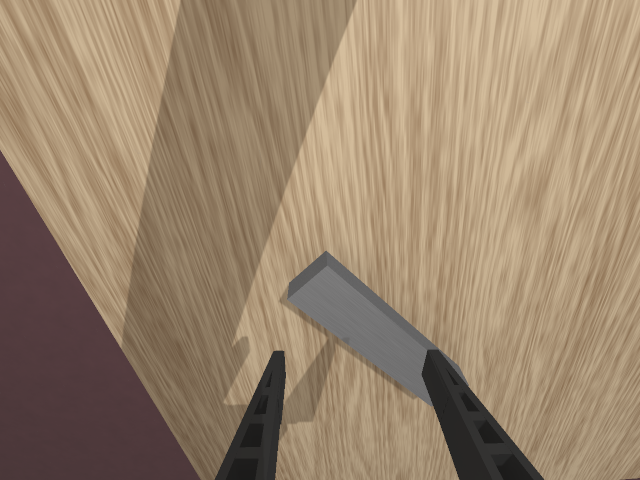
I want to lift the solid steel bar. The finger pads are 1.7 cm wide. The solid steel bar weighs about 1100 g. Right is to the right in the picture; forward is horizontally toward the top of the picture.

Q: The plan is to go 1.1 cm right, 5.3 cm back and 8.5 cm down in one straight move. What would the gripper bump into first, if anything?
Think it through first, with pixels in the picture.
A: Path of the gripper's tip: (355, 362) to (351, 320)
Height above the table: 9.1 cm to 0.6 cm
After 8.5 cm, a finger hits the solid steel bar at (395, 322).
Answer: The solid steel bar
